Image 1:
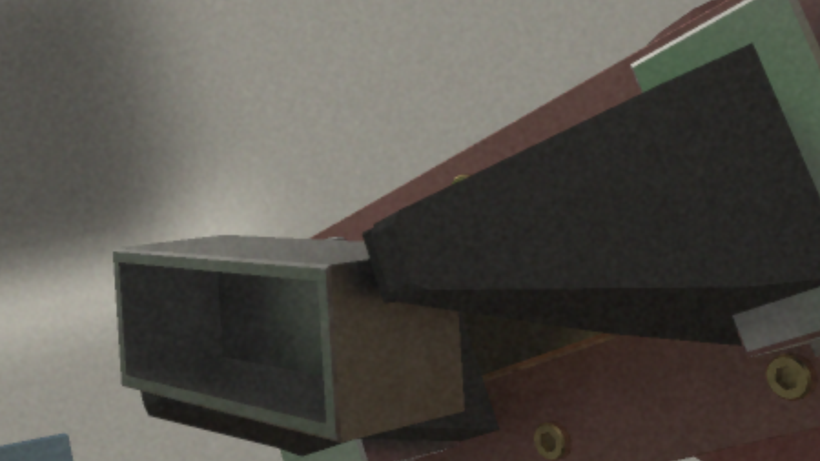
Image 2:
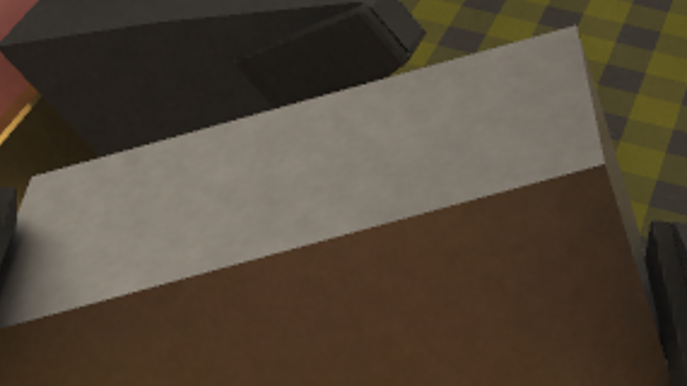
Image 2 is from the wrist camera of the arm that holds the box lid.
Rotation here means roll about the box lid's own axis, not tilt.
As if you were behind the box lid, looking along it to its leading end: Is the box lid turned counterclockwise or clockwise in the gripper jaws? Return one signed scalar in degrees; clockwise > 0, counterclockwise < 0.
-21
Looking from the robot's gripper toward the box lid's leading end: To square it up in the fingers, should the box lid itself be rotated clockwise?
yes
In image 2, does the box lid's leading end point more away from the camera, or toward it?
away
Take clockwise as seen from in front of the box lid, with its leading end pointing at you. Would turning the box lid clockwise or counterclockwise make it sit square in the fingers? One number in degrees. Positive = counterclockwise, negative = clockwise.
21
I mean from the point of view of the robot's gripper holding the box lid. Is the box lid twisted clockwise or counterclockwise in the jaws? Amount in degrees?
counterclockwise, 21 degrees
